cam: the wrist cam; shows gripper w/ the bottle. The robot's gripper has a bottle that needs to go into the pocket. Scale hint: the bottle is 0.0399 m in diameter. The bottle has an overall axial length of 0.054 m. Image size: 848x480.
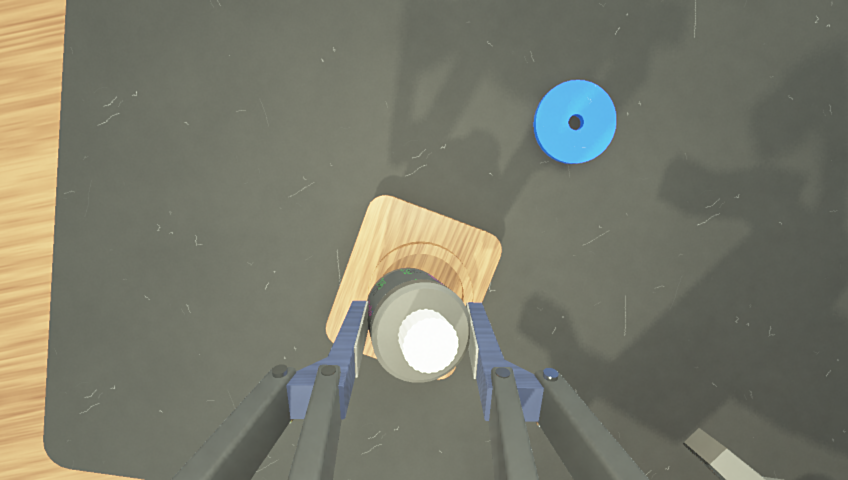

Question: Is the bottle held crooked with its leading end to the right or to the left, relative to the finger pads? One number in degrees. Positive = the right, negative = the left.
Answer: -11

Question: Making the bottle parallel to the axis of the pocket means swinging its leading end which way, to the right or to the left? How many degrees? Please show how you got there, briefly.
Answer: Leading end at (406, 307)
50 mm back along its center line: (428, 341)
If it were straight, that would be at (401, 347)
The difference has a component of 26.7 px to the right
At about 2.77 px/mm, that's 26.7 / 2.77 = 9.6 mm
Its rear end leans asin(9.6 / 50) = 11° that way, so its leading end points to the left
Final answer: 11 degrees right

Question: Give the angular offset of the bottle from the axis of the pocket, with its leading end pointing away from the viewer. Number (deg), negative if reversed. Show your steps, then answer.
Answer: Leading end at (406, 307)
50 mm back along its center line: (428, 341)
If it were straight, that would be at (401, 347)
The difference has a component of 6.2 px toward the viewer
At about 2.66 px/mm, that's 6.2 / 2.66 = 2.3 mm
Its rear end leans asin(2.3 / 50) = 3° that way, so its leading end points away from the viewer
Final answer: 3

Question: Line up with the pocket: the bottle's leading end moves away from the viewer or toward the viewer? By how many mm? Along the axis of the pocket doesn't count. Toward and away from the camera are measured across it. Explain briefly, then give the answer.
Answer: Leading end at (406, 307), pocket at (420, 296)
Gap along the axis ≈ 5.0 mm
Pushed straight in, it lands at (406, 304)
Its miss has a component of 8.6 px away from the viewer
Scale that way ≈ 1.94 px/mm
Offset = 8.6 / 1.94 = 4.4 mm
Final answer: 4.4 mm toward
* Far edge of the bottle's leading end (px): (404, 343)
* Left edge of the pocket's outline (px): (377, 294)
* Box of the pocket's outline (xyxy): [377, 253, 463, 338]
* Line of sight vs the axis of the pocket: 15 degrees
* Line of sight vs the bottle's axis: 17 degrees
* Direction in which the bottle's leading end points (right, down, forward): [-0.21, -0.08, 0.98]
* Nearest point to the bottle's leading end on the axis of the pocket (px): (420, 299)
